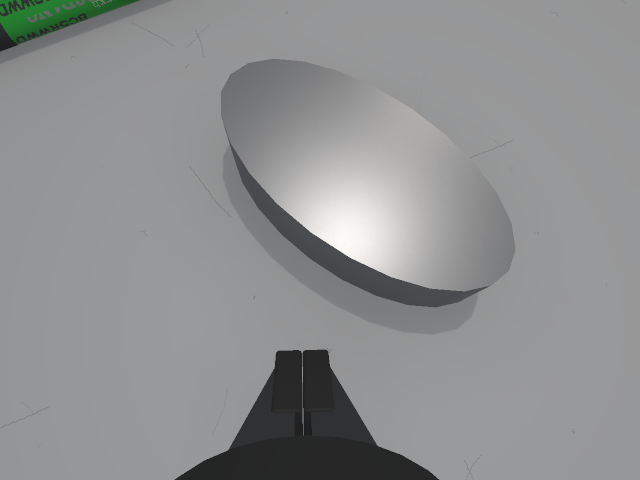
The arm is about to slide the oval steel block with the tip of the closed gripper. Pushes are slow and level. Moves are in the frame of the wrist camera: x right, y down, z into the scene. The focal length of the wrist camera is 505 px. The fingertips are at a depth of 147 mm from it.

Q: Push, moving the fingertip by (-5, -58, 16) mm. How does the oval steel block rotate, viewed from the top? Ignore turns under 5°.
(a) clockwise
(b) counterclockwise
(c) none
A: a

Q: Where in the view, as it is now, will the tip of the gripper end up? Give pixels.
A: (288, 189)

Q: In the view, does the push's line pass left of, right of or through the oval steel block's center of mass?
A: Left of it

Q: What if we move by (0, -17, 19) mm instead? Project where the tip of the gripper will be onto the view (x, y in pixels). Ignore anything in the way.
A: (304, 313)

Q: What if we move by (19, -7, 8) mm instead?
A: (364, 352)

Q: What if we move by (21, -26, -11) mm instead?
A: (377, 294)
